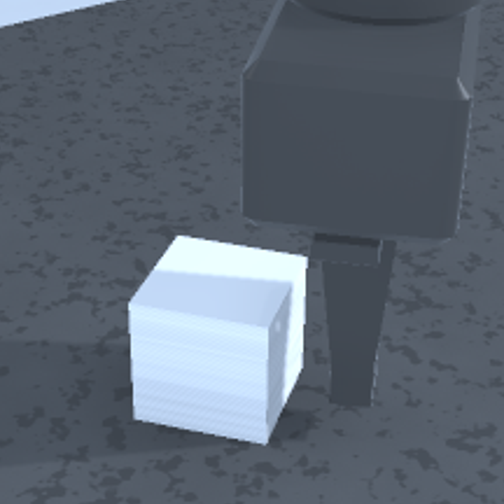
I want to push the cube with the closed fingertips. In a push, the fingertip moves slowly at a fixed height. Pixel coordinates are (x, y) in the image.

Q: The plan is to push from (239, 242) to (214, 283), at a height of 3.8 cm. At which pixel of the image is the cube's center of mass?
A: (220, 337)

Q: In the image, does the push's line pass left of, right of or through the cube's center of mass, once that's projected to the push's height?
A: Left of it

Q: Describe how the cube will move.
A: It slides, and turns counterclockwise by about 10° (seen from above).
